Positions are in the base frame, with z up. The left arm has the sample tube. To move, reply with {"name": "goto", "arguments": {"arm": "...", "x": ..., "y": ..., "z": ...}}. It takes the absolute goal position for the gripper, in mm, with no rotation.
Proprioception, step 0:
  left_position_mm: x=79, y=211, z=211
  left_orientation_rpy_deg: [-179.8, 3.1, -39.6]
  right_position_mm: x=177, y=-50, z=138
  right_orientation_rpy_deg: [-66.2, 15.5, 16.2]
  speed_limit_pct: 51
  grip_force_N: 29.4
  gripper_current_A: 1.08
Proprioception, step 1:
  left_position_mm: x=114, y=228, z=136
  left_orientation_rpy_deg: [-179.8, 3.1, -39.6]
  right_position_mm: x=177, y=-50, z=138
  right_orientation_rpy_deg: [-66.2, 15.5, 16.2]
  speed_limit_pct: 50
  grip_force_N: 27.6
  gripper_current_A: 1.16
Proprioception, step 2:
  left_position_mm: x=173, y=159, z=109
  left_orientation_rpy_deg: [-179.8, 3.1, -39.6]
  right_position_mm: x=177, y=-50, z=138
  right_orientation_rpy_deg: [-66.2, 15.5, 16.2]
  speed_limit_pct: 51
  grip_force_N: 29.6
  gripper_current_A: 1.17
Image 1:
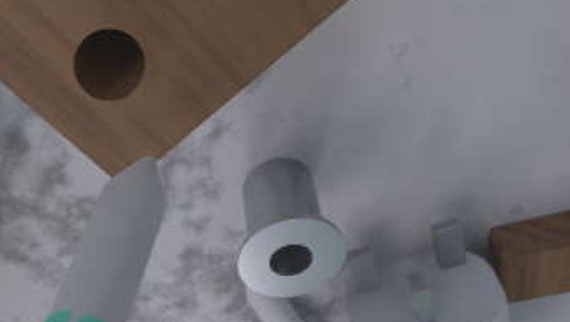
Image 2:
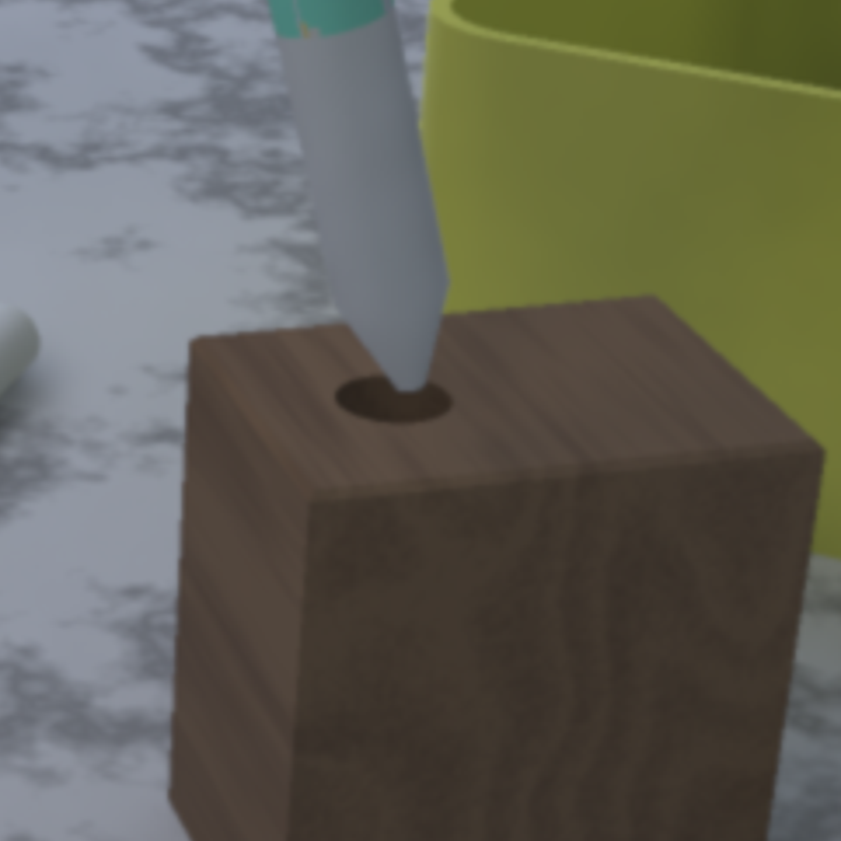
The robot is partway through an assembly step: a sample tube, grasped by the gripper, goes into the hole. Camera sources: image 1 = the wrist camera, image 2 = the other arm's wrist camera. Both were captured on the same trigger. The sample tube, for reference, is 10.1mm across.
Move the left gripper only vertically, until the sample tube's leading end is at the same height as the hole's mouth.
{"name": "goto", "arguments": {"arm": "left", "x": 173, "y": 159, "z": 101}}
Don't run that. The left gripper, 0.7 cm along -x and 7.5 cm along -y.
{"name": "goto", "arguments": {"arm": "left", "x": 166, "y": 84, "z": 109}}
